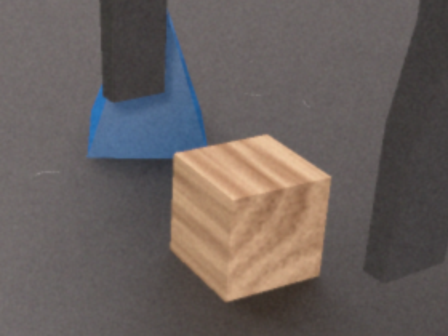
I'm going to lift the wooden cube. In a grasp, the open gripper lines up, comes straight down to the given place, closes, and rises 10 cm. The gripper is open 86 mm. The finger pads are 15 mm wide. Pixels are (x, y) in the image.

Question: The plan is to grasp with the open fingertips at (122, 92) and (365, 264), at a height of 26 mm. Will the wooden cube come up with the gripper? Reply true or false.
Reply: false
